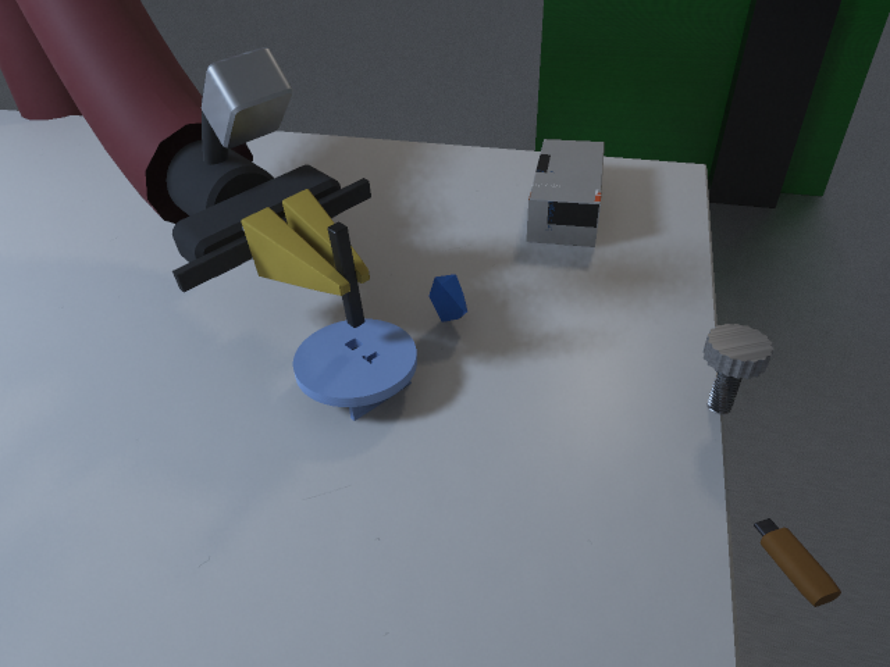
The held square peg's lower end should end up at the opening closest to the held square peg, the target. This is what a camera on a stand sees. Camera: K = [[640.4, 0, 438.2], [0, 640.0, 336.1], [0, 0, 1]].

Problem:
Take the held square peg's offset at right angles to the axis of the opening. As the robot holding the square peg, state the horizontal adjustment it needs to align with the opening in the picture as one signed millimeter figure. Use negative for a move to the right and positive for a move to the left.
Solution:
+2.9 mm
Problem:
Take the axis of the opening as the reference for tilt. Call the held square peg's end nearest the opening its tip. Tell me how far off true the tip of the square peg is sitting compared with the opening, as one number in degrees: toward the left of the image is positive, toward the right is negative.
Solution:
-2°
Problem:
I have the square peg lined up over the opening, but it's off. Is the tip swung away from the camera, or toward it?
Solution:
Away from the camera.
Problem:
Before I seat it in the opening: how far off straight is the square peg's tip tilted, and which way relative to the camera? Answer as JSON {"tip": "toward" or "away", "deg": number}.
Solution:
{"tip": "away", "deg": 4}
